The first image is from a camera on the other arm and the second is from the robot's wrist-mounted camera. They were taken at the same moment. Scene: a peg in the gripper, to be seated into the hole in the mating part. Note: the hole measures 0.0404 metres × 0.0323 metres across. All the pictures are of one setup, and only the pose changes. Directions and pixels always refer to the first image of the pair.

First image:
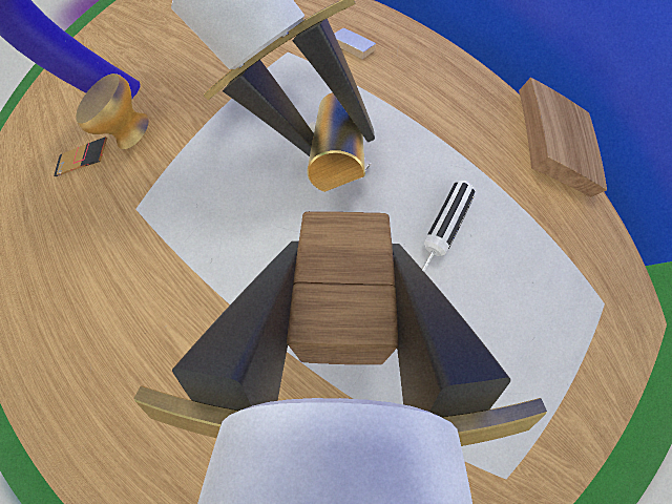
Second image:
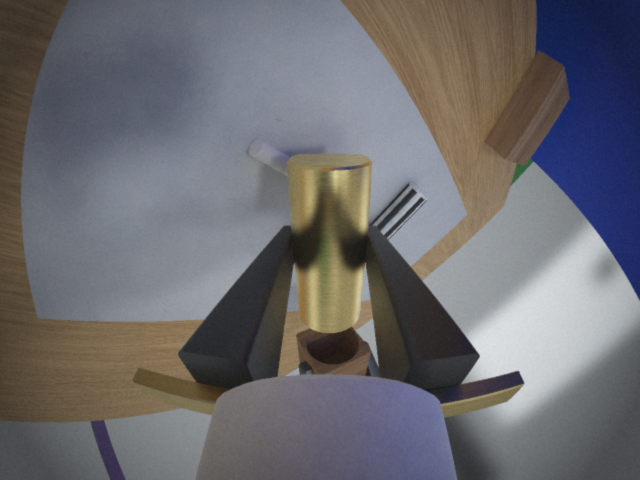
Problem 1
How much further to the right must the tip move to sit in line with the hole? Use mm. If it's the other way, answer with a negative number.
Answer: 7.1

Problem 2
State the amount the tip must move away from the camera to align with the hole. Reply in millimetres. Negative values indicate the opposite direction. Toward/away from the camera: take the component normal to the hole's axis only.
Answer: 6.5

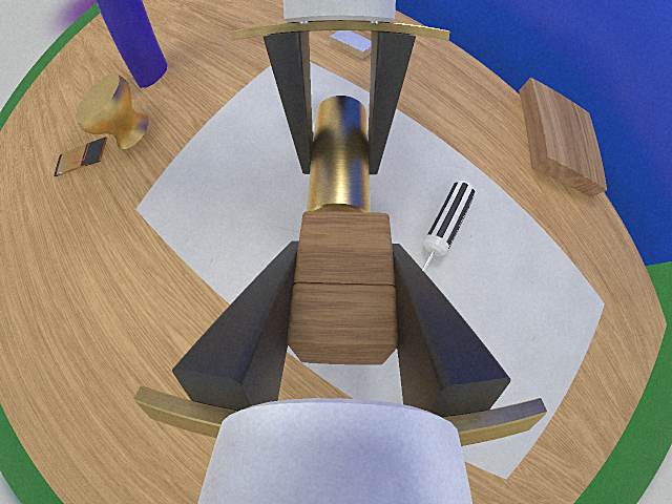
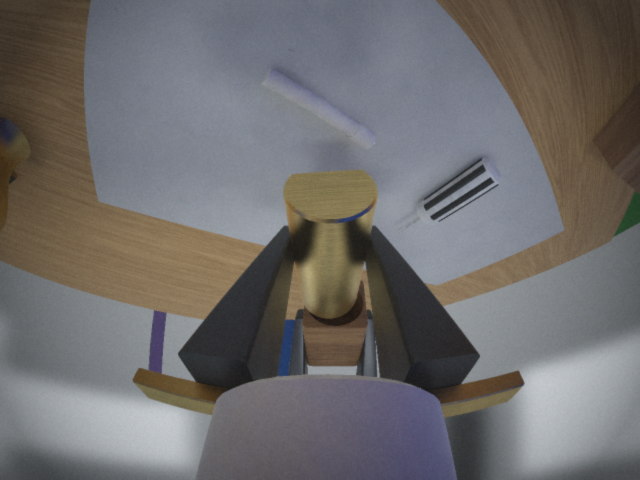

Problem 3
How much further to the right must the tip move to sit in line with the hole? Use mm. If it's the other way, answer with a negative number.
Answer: 4.6

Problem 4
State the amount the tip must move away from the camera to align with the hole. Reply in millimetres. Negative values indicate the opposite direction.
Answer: 0.8

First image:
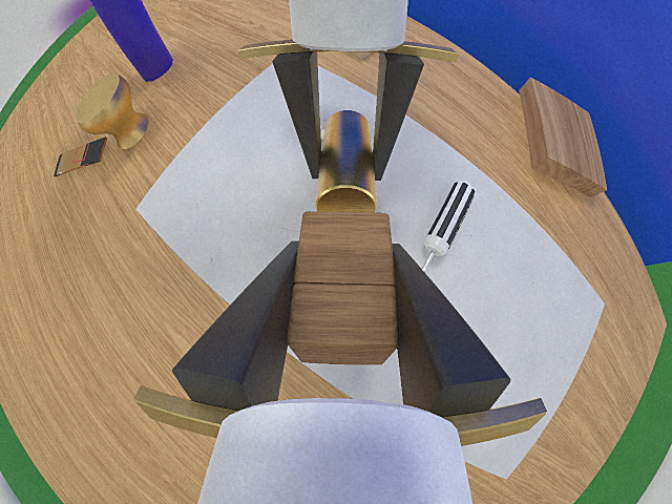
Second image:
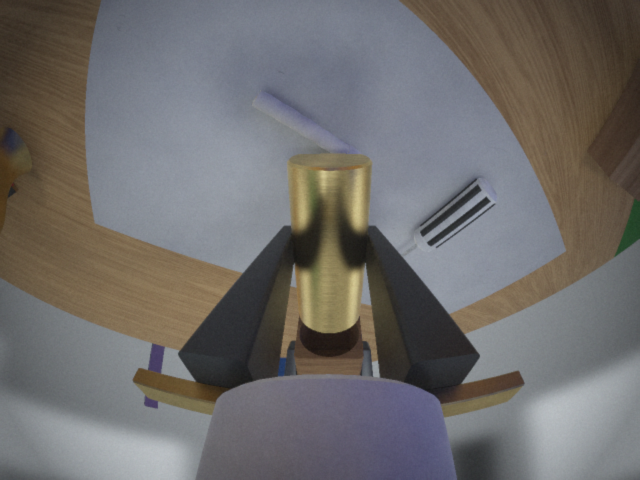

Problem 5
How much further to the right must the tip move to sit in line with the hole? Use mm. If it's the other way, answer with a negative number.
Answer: 0.0

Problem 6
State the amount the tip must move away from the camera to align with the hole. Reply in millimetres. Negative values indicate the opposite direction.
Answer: 0.0

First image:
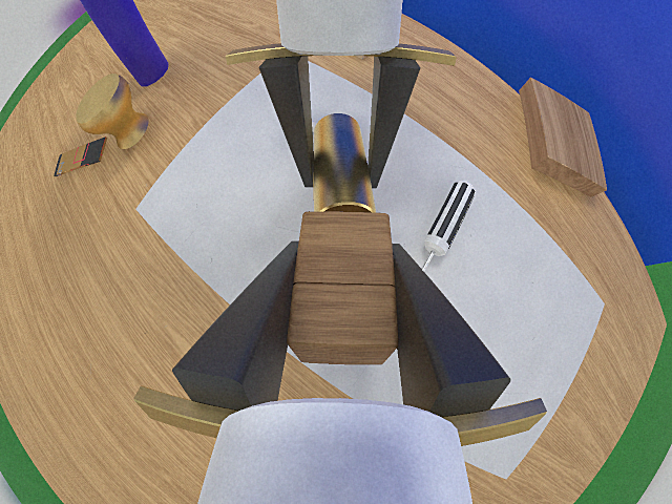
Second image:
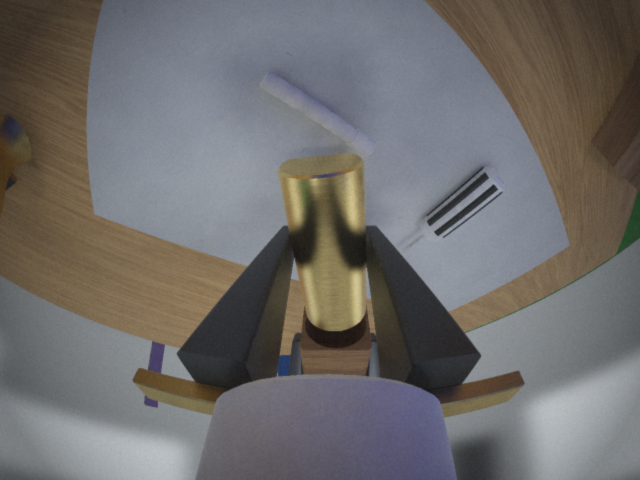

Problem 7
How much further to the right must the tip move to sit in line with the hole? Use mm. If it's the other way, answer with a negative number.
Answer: 0.1

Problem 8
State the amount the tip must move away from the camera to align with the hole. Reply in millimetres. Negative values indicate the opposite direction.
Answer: -2.5

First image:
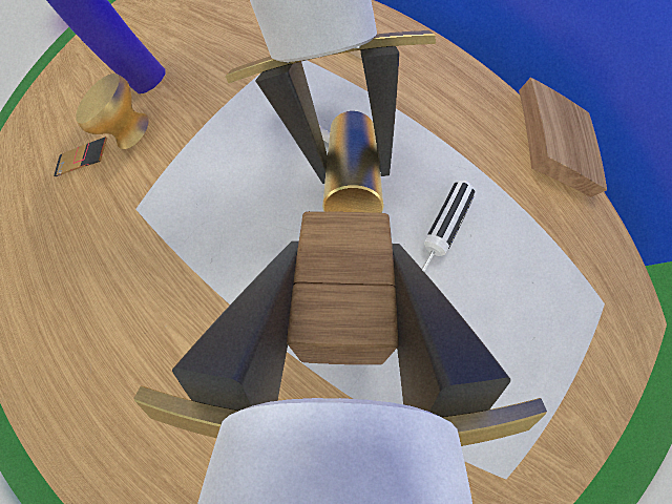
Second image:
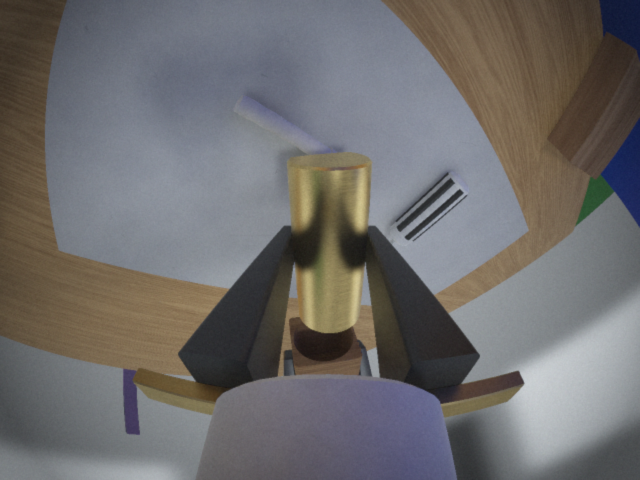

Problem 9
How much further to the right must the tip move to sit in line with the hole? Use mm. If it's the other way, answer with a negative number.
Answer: -4.3

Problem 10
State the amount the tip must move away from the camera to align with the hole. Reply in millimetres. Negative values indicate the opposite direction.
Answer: -1.6
